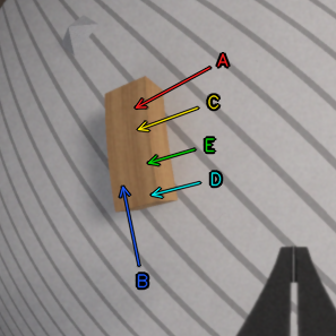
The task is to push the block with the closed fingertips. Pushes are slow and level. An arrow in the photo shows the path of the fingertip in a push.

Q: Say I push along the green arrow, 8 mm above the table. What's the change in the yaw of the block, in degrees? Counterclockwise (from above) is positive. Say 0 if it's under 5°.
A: -27
